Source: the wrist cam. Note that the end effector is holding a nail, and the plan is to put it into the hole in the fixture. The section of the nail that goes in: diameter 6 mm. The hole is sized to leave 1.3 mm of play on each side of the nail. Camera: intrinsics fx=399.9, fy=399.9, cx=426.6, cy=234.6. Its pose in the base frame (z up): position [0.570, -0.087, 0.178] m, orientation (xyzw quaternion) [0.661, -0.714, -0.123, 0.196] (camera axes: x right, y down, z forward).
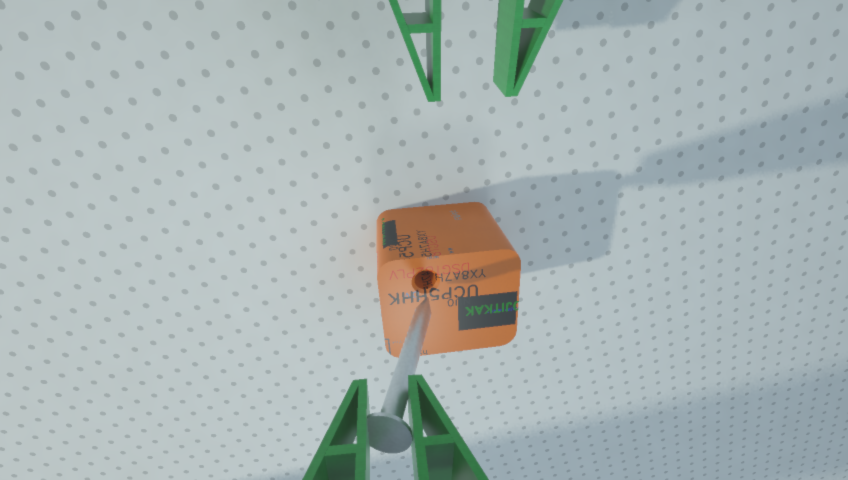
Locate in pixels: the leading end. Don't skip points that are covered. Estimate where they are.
(427, 298)

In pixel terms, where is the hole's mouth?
(425, 281)

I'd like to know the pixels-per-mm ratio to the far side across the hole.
2.2

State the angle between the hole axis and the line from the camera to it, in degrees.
33

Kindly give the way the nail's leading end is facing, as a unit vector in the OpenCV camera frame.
[0.18, -0.43, 0.88]

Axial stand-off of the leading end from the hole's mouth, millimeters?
7 mm

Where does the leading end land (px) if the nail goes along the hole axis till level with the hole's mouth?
(425, 288)

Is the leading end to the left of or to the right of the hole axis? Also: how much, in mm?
1 mm left

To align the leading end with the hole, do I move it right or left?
Right

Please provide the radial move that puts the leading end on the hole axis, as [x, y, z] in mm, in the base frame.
[2.9, -0.3, 0.0]

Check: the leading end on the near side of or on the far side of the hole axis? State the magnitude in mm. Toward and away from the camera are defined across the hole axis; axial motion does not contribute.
3 mm to the far side

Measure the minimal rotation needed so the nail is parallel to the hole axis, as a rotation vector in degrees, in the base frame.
[17, -1, 0]

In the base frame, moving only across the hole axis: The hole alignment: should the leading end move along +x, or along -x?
+x

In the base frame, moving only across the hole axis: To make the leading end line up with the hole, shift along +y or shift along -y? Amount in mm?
0 mm

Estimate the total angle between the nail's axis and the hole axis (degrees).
17
